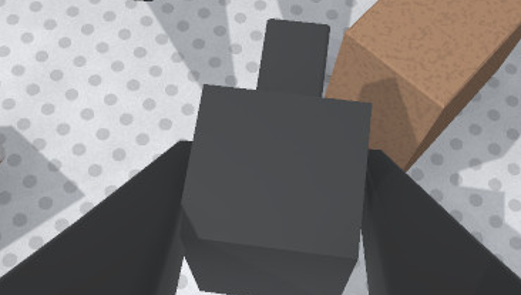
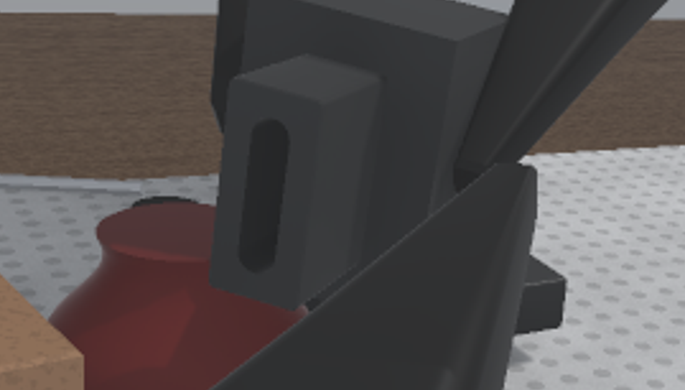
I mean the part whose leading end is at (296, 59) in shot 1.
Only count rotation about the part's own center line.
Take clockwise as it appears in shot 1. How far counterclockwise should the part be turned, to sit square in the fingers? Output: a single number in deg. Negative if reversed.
0

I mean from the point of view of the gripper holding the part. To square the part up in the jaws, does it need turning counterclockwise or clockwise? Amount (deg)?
0 degrees
